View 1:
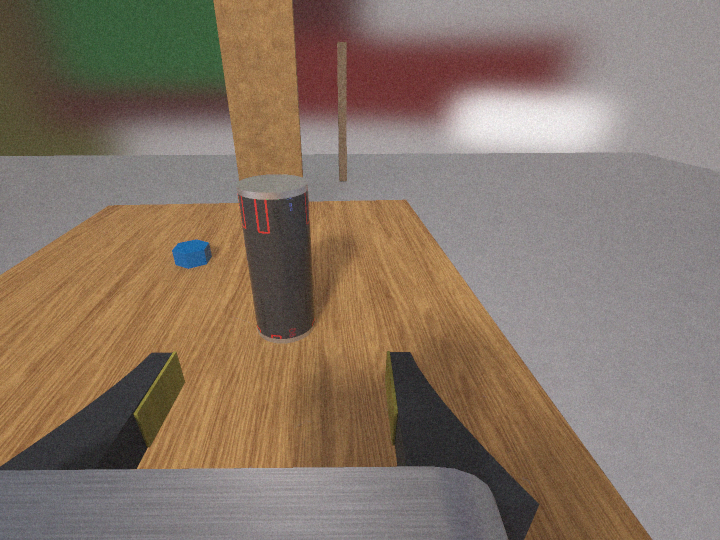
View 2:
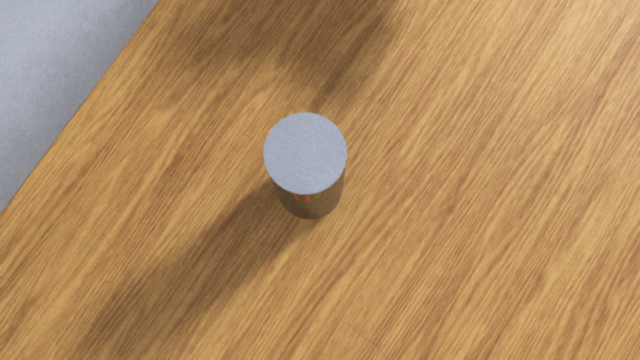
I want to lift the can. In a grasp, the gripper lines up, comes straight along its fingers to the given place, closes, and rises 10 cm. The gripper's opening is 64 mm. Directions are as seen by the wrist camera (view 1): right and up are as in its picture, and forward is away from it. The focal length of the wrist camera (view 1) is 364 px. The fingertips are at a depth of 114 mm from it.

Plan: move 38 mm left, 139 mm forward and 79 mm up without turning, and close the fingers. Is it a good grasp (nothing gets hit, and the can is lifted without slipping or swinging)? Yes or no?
No
